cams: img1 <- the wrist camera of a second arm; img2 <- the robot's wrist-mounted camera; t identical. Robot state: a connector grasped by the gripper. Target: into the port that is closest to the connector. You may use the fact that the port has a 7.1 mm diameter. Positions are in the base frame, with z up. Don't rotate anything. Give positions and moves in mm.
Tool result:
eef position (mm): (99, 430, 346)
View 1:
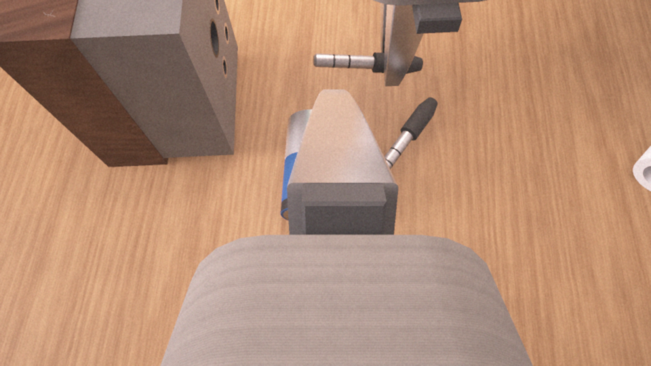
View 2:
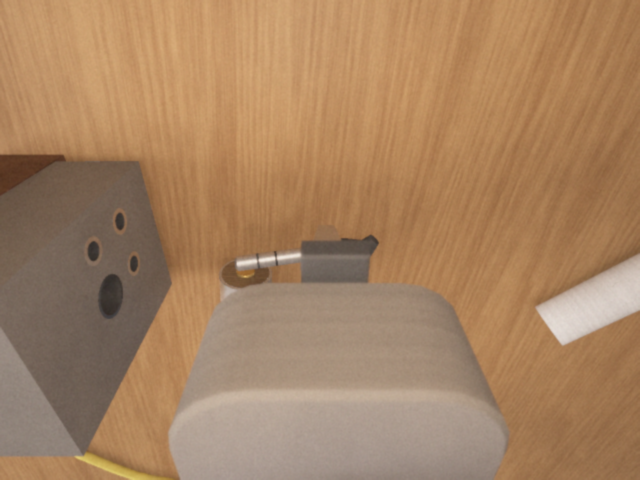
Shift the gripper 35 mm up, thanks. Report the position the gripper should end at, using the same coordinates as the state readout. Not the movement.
(99, 430, 381)
